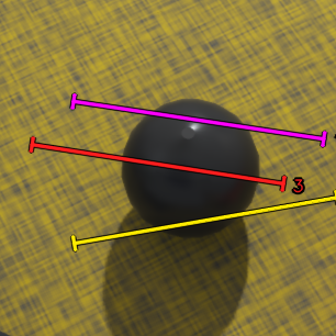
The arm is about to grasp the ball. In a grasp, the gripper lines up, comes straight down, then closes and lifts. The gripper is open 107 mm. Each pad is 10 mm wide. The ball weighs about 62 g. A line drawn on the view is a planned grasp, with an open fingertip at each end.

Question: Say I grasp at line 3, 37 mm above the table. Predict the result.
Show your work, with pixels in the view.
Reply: Open fingertips: [32, 144] and [283, 183]
Way in: clear.
The fingers overlap it by 22 mm from their tips.
Width at the pads: 56 mm
Once gripped, the pads press on it about 10° from head-on.
Weight: about 62 g
Center of mass: [190, 168], 5 mm horizontally from the middle of where it's gripped
The pads can hold that.
Answer: It's held firmly, and lifts cleanly.
